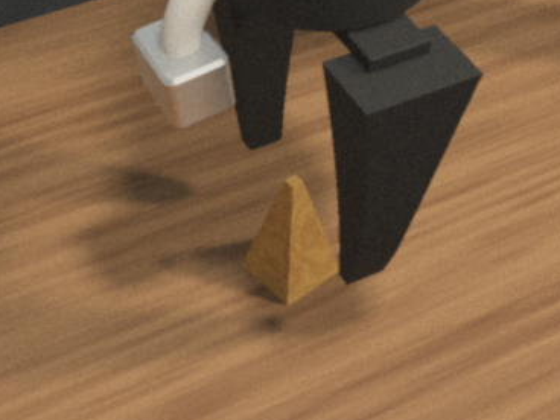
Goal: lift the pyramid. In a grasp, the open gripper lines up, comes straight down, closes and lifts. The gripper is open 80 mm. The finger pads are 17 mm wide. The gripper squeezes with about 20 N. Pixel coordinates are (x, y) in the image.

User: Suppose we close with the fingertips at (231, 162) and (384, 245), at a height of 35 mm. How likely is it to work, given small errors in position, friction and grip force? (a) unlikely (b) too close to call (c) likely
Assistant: c
